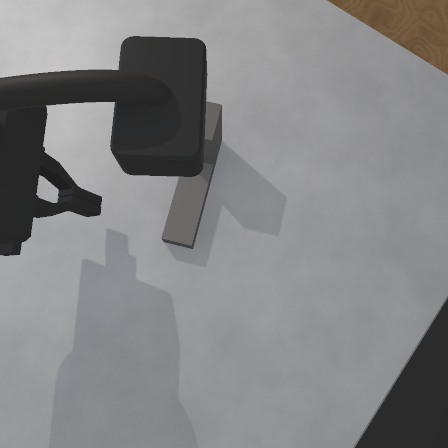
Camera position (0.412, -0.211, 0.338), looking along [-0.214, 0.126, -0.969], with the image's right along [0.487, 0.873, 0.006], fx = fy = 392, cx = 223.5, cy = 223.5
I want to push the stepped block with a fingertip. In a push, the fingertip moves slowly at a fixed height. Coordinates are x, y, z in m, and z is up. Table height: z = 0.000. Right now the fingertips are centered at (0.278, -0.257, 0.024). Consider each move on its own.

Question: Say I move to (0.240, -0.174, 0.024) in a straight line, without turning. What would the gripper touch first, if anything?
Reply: Nothing

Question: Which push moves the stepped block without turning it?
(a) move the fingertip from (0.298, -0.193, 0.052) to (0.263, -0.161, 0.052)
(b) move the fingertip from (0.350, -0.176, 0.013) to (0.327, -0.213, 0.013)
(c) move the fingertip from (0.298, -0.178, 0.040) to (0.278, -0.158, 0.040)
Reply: (c)

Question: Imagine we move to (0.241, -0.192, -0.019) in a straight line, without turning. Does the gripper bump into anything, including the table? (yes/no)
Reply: yes

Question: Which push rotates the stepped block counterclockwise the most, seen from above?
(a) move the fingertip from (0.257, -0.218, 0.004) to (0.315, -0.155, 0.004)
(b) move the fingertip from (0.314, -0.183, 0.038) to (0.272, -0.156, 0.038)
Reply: (a)
